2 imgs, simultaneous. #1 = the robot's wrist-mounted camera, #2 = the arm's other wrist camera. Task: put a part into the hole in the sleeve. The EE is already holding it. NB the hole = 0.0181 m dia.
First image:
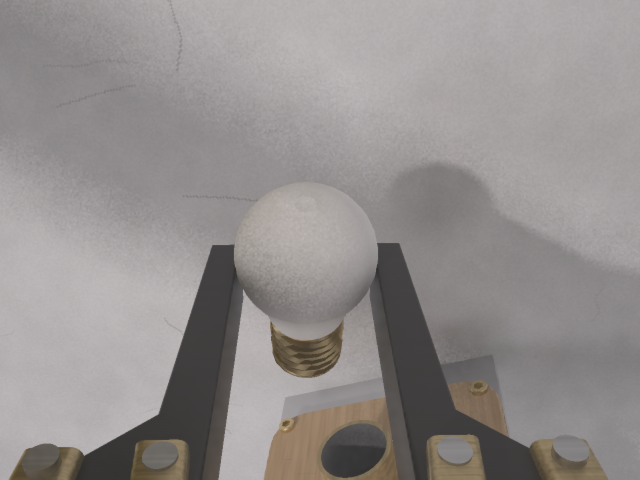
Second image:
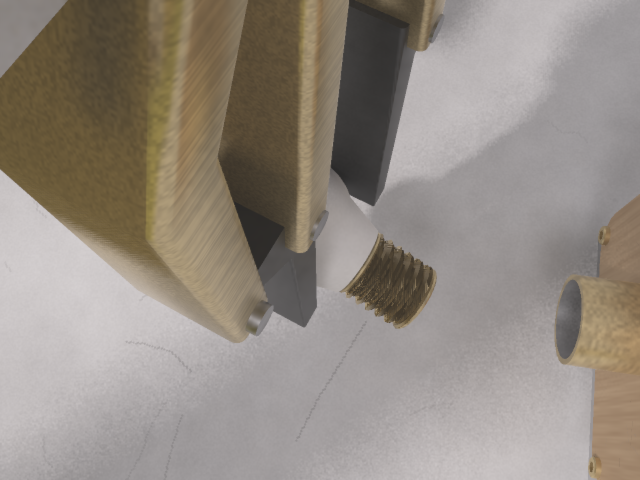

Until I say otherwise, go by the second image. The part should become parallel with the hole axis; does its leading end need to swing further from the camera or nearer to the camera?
Nearer

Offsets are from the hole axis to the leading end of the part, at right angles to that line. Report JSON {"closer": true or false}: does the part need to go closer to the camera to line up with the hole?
{"closer": true}

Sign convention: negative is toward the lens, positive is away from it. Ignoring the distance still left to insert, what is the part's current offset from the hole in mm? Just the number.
0.7

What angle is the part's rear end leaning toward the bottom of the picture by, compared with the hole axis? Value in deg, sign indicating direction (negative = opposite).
-24
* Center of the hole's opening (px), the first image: [353, 449]
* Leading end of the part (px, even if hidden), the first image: [307, 349]
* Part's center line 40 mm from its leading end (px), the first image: [306, 238]
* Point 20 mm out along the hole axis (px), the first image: [328, 394]
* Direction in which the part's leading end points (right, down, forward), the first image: [-0.01, 0.66, 0.75]
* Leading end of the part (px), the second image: [416, 299]
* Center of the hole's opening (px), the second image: [568, 319]
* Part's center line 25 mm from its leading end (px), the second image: [327, 241]
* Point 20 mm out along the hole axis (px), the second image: [479, 306]
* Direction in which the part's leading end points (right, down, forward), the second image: [0.83, 0.54, 0.13]
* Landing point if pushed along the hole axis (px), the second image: [566, 321]
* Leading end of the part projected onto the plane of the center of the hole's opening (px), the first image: [352, 447]
